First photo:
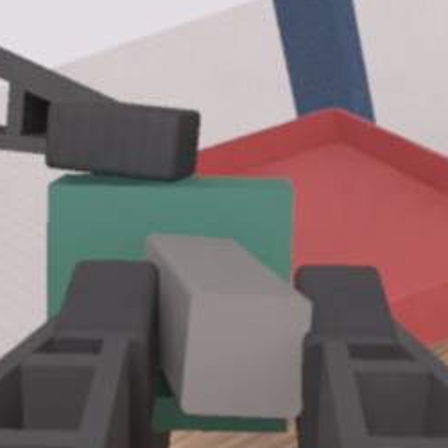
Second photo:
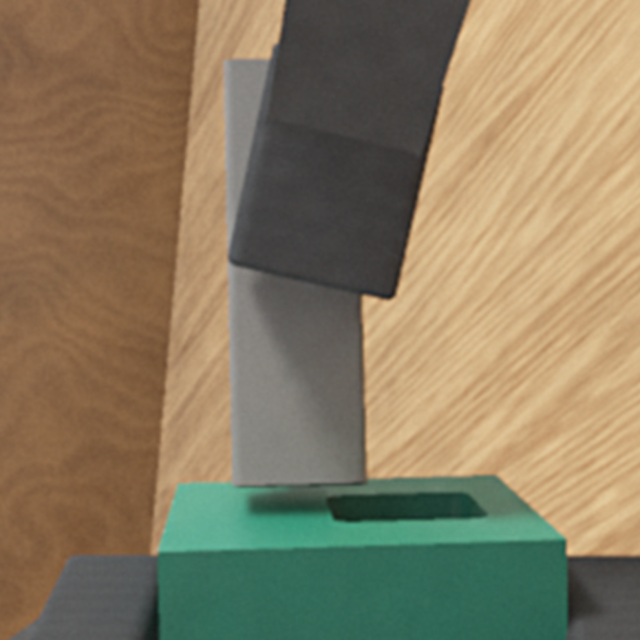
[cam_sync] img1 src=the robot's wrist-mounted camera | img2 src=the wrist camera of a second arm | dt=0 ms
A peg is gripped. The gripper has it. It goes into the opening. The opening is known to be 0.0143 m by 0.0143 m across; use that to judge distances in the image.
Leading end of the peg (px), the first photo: (187, 281)
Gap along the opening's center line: 2 mm

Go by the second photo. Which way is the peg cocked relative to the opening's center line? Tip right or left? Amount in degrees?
Right, 1°
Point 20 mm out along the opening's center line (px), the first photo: (157, 387)
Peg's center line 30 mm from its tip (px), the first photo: (229, 333)
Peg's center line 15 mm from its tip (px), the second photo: (298, 330)
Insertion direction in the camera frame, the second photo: [0.01, 0.99, 0.14]
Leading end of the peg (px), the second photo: (302, 485)

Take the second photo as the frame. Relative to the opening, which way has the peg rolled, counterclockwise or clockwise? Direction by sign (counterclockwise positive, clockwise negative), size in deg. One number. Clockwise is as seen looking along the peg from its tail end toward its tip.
-5
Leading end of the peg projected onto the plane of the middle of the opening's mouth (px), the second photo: (302, 503)
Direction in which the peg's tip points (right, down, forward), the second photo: [0.03, 1.00, -0.05]
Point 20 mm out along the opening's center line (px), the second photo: (402, 294)

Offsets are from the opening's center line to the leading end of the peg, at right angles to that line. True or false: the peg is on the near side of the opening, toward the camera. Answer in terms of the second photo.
False

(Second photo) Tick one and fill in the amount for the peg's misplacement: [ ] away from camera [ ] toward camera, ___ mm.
Away from camera, 2 mm
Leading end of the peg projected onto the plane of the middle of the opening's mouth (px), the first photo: (188, 279)

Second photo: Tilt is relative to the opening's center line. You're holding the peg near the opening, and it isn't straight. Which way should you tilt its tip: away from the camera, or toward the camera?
away
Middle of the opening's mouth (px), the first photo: (167, 346)
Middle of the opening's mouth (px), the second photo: (404, 506)

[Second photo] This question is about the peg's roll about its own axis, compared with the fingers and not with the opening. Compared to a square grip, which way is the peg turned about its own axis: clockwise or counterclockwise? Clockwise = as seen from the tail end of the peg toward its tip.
Clockwise

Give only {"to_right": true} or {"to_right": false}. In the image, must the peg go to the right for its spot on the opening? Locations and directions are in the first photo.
{"to_right": false}
